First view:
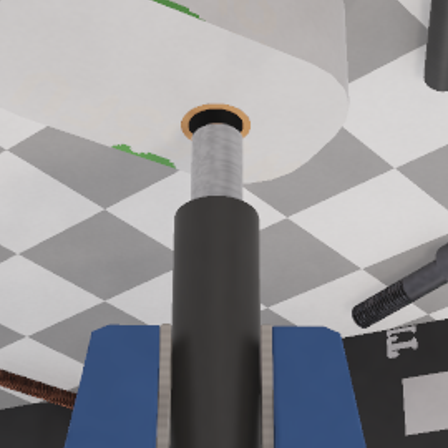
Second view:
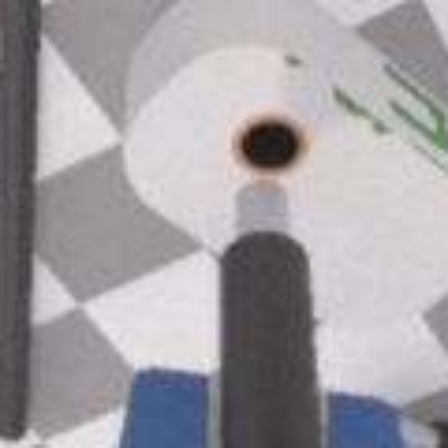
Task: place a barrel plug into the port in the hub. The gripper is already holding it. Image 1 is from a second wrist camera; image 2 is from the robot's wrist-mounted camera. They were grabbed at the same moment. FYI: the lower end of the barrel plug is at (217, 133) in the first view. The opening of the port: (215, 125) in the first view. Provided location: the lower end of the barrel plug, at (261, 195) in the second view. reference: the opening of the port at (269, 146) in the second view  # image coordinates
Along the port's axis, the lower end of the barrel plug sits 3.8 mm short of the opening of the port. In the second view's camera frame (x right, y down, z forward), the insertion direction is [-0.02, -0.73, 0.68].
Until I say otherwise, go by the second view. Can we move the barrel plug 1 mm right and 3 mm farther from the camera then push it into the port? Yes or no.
No. That move goes the wrong way. Shift the barrel plug 1 mm right and 3 mm closer to the camera. Then push it straight in.
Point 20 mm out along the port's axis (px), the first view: (214, 280)
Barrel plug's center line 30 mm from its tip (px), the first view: (215, 384)
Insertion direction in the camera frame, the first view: [0.01, -0.89, 0.45]
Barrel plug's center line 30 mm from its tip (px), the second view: (270, 408)
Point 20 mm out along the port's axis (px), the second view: (275, 275)
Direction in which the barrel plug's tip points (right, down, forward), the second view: [-0.02, -0.73, 0.68]
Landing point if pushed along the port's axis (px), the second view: (260, 173)
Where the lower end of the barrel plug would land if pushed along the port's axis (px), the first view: (217, 105)
